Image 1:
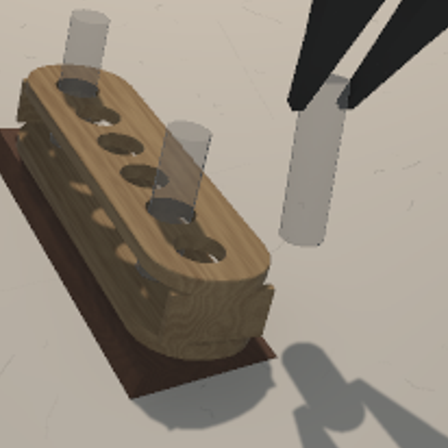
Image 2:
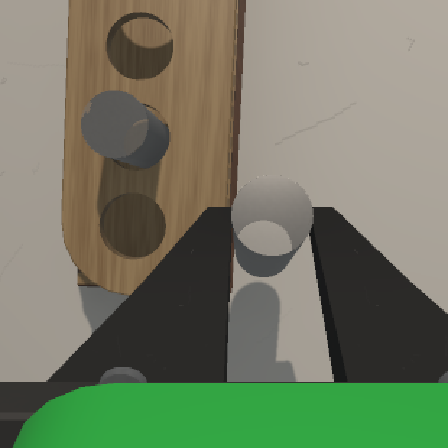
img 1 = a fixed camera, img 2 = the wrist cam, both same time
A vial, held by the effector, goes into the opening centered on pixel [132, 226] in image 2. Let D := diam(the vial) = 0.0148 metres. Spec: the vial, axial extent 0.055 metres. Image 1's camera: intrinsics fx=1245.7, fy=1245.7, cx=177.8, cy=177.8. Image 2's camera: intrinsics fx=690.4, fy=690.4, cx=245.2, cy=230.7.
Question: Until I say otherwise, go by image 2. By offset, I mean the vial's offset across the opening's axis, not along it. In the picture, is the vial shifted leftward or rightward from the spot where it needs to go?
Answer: It's shifted rightward.
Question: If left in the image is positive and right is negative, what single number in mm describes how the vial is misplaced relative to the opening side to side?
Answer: -34.4 mm
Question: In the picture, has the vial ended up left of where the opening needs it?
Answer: No
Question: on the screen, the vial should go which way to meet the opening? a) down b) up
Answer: b
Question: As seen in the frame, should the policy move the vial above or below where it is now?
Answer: Above
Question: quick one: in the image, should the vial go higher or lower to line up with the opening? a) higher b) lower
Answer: a
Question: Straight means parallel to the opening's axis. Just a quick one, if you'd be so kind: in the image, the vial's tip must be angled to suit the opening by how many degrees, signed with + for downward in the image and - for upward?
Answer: -10.6°
